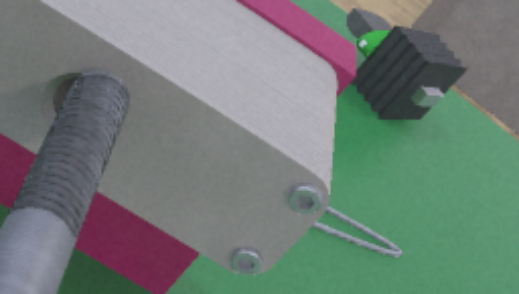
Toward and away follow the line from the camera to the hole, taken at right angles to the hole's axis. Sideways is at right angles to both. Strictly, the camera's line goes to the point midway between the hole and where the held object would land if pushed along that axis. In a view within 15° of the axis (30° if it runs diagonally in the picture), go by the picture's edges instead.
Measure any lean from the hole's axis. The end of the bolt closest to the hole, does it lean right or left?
It leans left.
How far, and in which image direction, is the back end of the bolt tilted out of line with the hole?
3° to the right
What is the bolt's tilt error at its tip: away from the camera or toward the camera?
The tip is off by 3° toward the camera.
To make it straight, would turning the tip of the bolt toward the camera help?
No
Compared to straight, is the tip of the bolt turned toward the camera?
Yes
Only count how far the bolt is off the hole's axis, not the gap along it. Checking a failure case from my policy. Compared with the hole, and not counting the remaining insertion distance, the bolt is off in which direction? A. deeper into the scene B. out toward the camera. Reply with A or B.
B
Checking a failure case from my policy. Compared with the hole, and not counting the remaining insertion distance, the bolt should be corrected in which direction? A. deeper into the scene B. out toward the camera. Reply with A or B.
A
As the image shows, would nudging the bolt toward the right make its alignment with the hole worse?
Yes
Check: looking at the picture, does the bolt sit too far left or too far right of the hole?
Too far right
